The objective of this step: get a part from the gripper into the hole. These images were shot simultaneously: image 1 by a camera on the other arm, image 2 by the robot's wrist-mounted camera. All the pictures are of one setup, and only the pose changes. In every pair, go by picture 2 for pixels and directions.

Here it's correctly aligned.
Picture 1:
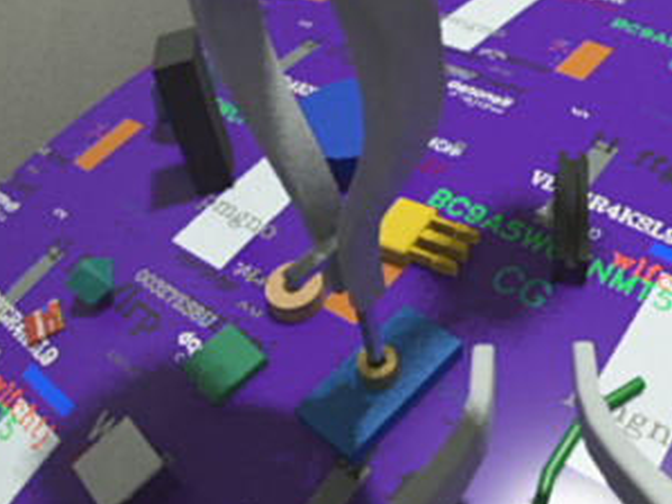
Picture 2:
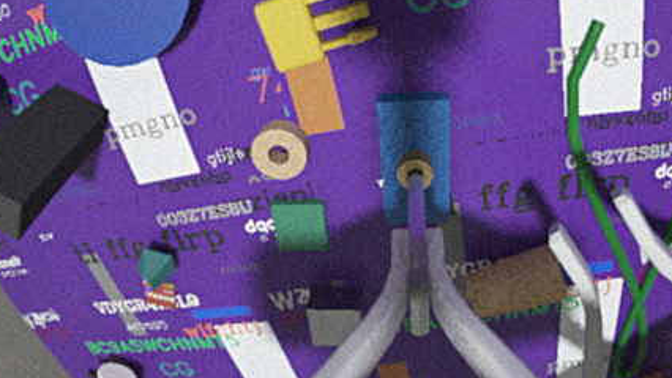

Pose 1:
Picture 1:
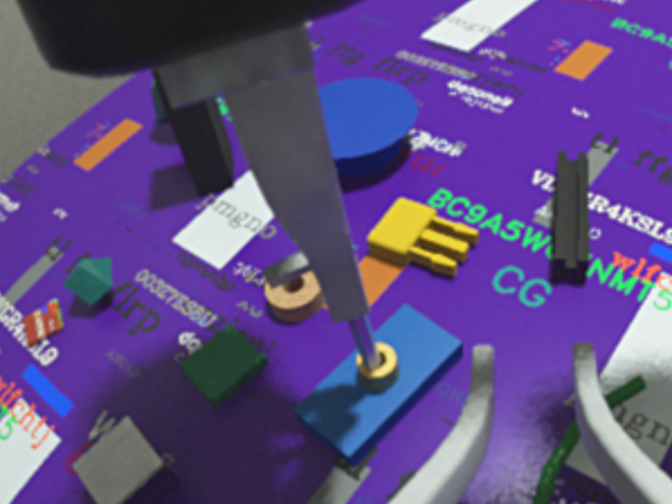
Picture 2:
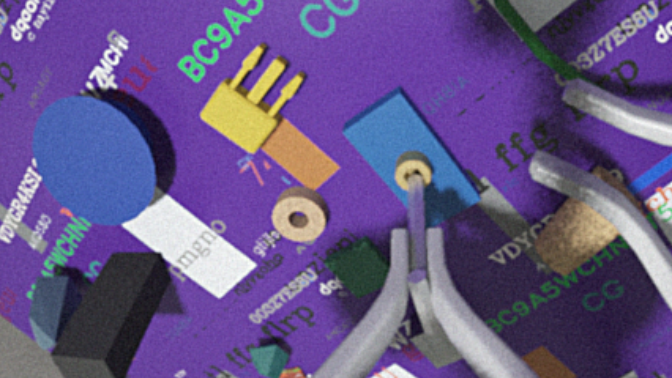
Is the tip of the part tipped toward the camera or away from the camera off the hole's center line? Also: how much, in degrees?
Toward, 2.2°
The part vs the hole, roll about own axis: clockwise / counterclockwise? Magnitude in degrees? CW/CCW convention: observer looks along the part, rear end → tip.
Clockwise, 21.5°
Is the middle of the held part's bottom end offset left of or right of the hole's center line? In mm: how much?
Right, 0.8 mm
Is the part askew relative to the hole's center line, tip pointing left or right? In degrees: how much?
Left, 0.1°
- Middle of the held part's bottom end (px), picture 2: (415, 180)

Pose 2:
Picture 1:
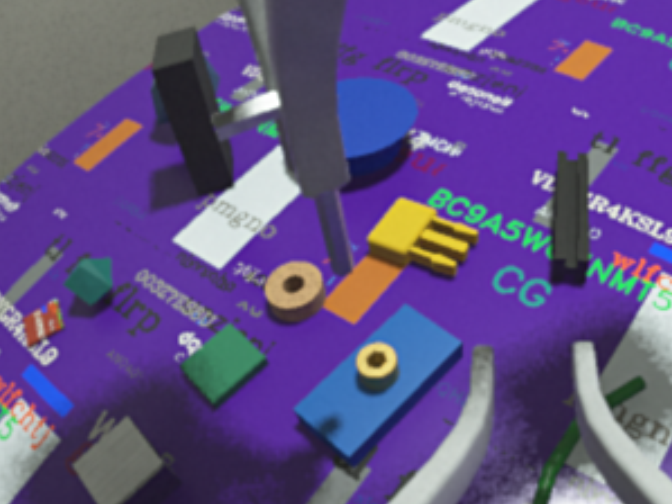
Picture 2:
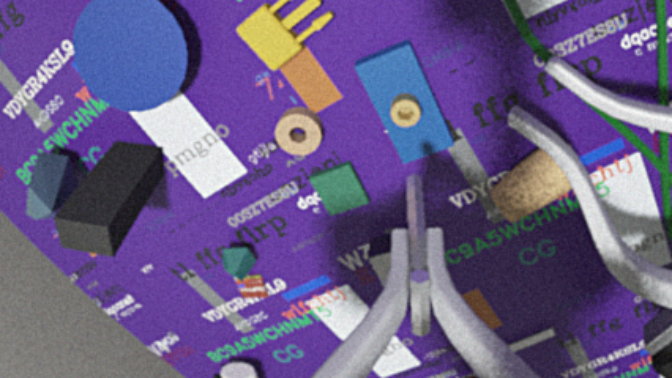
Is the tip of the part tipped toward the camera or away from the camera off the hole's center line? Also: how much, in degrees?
Away, 0.3°
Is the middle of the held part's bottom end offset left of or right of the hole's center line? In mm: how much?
Right, 2.6 mm
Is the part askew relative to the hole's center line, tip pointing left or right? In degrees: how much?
Left, 0.7°
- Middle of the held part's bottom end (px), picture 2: (413, 180)

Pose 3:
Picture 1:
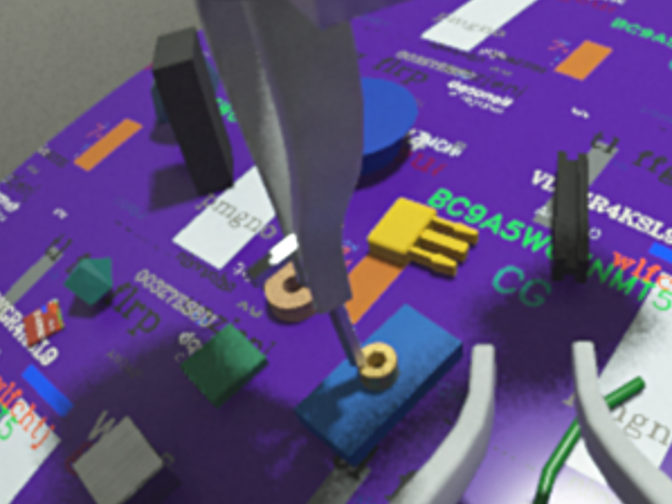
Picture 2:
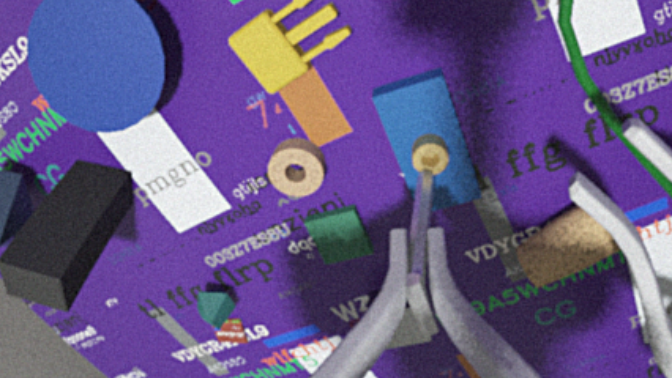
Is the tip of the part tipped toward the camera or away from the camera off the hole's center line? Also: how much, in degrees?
Toward, 2.0°
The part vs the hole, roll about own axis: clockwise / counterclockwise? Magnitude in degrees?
Clockwise, 2.4°
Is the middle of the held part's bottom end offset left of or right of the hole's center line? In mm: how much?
Left, 1.9 mm
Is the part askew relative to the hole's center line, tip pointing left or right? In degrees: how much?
Right, 6.0°
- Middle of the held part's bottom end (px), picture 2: (426, 176)

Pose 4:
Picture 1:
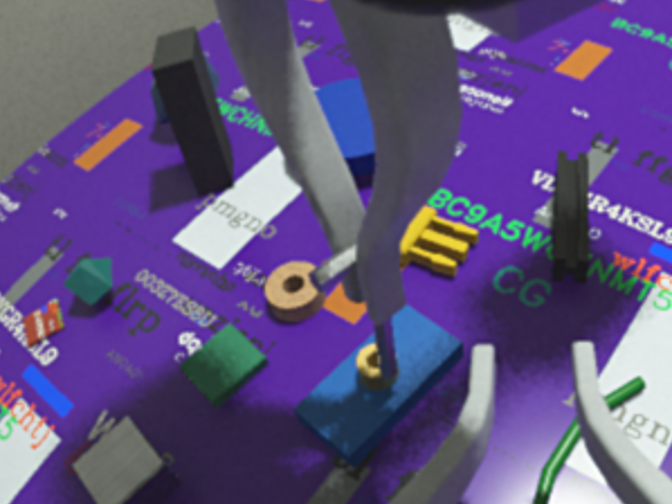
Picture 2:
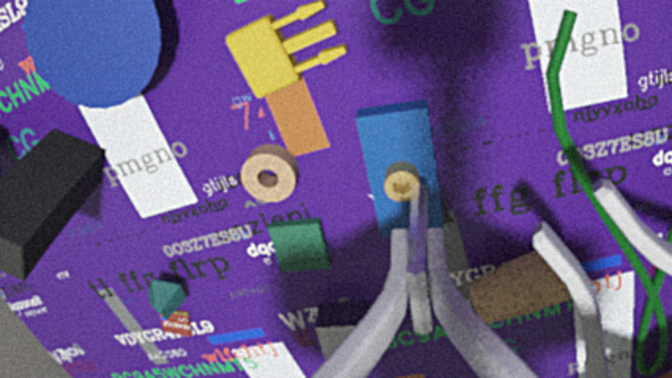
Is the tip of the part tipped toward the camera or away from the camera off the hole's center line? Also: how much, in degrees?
Away, 5.0°
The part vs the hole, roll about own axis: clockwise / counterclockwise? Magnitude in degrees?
Clockwise, 1.7°
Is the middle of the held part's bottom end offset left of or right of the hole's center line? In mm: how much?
Right, 6.3 mm
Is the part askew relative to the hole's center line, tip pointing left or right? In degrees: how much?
Right, 1.8°
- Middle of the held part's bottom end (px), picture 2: (419, 188)
